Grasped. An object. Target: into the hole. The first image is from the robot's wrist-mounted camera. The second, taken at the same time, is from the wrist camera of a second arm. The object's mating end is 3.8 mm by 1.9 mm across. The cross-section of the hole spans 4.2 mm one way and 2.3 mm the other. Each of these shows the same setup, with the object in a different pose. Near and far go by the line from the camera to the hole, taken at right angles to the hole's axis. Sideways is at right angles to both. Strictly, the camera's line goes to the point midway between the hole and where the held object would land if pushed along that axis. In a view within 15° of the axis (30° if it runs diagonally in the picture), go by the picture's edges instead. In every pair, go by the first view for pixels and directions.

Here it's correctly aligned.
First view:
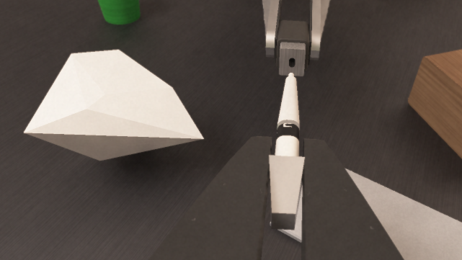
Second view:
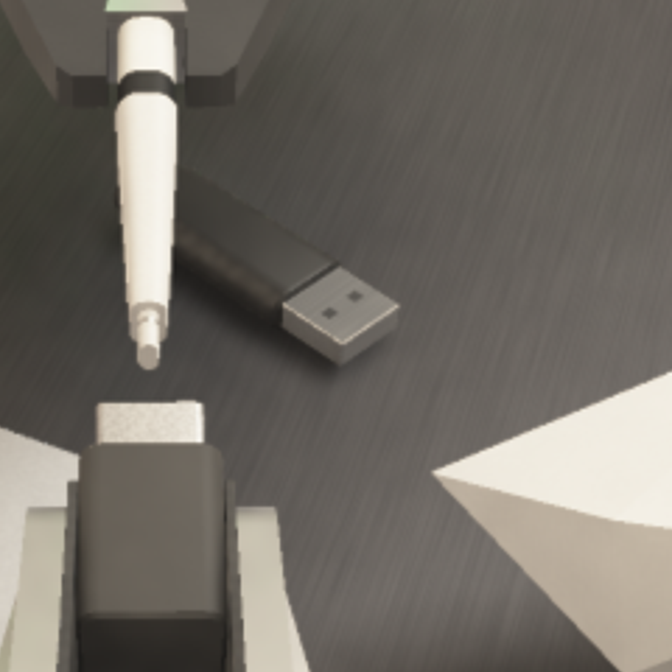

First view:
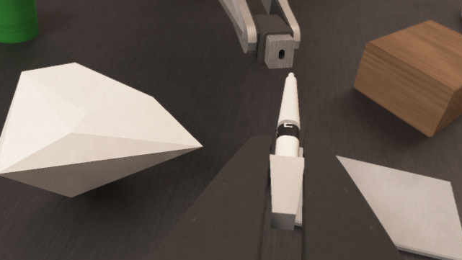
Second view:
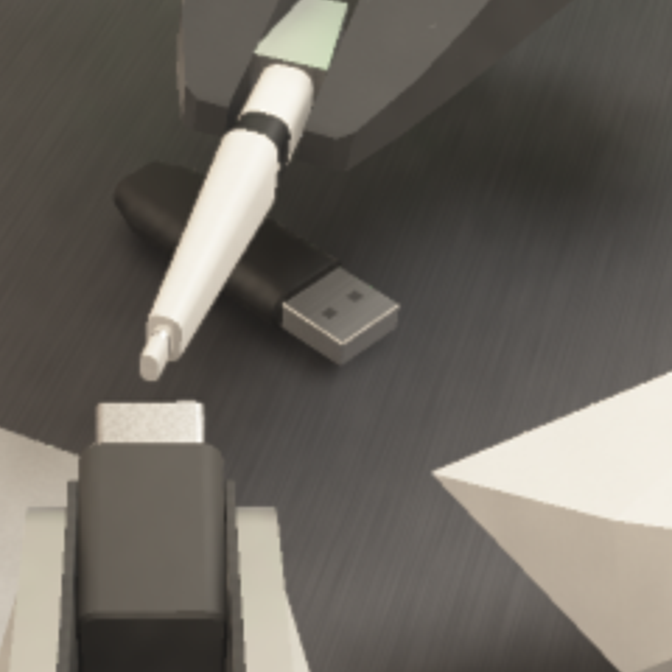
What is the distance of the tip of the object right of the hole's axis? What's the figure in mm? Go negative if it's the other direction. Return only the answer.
-2
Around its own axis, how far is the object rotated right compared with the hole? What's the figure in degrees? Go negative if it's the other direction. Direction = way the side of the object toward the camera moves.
-0.2
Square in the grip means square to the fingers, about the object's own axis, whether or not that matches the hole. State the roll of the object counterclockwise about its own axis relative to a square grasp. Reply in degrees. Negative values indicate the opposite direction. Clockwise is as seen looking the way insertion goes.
-3.4
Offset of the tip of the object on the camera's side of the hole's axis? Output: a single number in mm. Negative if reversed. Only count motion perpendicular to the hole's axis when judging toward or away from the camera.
-3

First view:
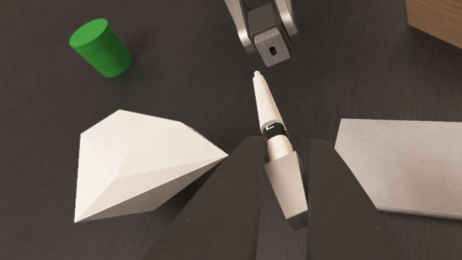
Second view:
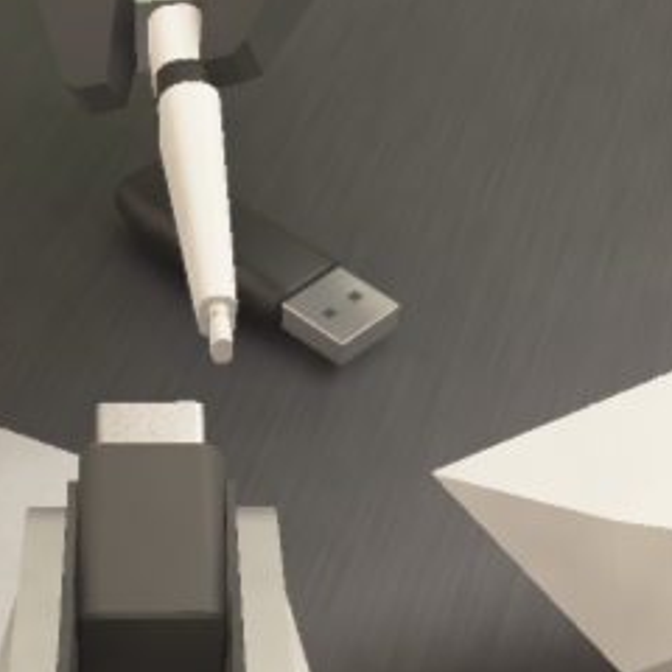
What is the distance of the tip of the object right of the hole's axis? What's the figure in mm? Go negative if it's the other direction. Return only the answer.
-7
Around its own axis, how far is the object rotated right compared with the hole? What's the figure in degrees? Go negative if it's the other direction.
0.9
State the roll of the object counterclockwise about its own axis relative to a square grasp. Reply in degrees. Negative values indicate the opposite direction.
23.2
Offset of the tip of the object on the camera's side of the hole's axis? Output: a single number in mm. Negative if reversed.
-2

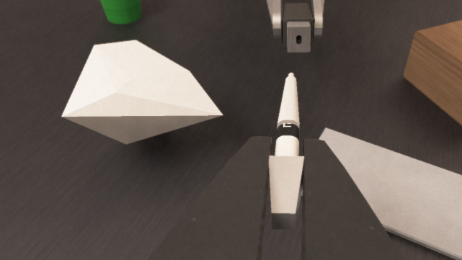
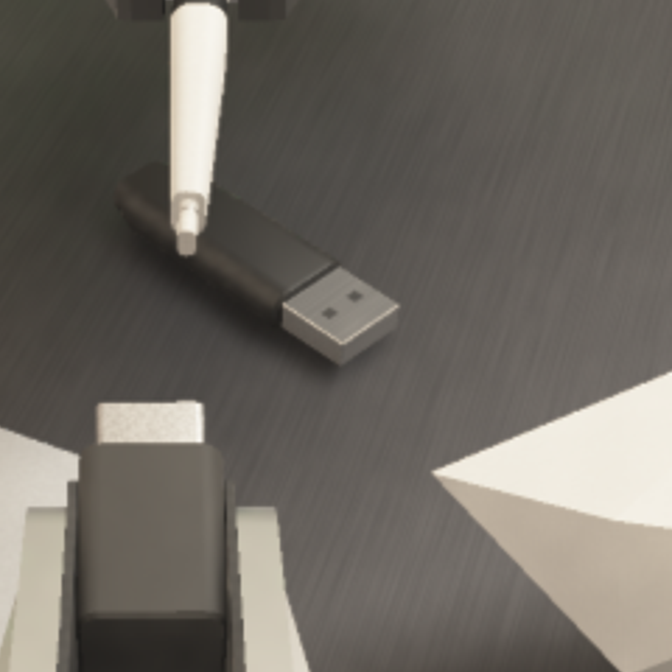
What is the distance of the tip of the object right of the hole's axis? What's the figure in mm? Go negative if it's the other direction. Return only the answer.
-4
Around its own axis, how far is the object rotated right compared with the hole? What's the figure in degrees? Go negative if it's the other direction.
0.2
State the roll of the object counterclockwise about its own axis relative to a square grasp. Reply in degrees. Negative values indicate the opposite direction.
2.3
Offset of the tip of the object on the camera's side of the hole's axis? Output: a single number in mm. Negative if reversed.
-1

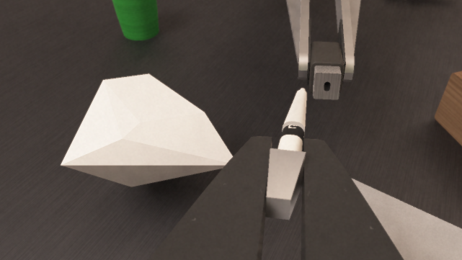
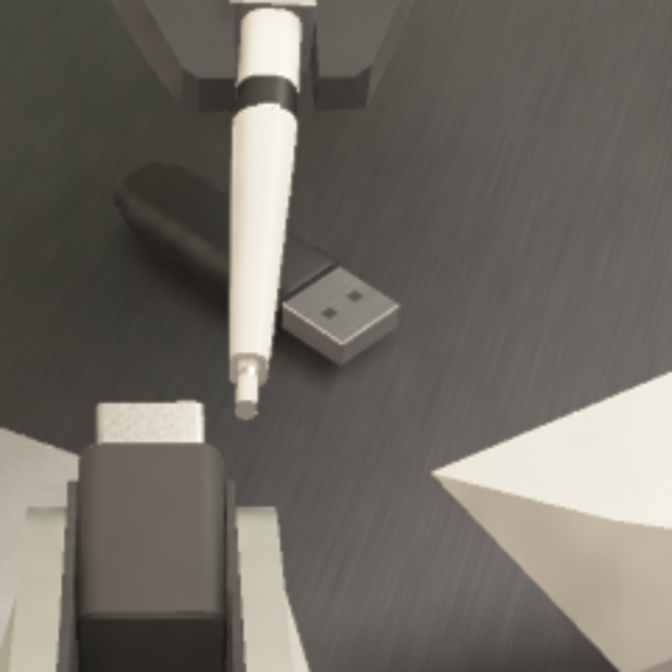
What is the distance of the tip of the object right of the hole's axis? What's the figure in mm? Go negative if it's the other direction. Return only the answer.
-9
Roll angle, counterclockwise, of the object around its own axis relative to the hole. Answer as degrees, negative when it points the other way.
-0.8
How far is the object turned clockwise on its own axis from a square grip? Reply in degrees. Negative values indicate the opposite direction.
0.4
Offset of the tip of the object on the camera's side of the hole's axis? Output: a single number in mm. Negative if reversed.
1

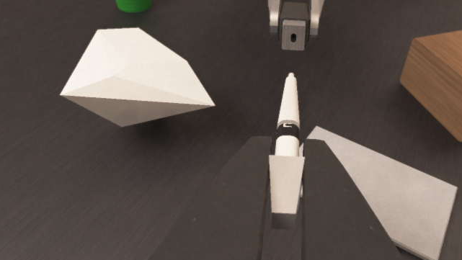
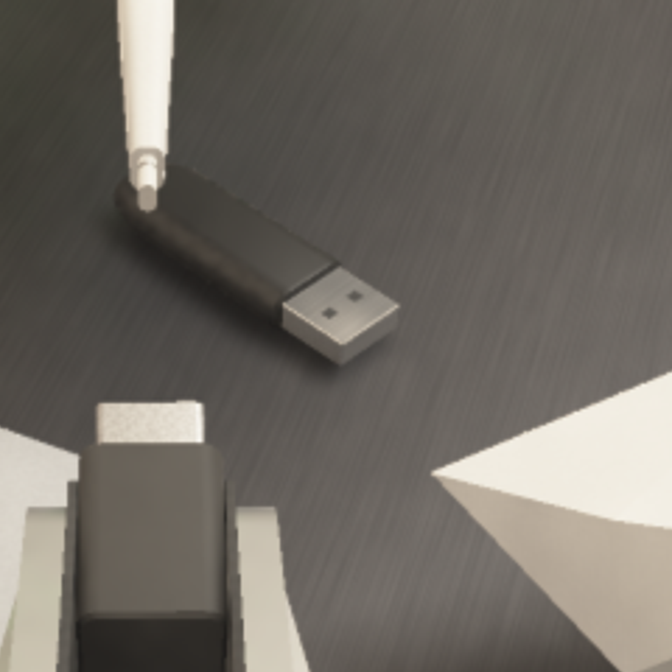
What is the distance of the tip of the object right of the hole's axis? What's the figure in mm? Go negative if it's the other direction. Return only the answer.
0
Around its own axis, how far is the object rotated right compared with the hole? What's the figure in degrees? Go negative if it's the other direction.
0.0
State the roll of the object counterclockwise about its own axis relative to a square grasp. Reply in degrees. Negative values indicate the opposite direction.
0.0
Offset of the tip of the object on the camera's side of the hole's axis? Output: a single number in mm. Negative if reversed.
0
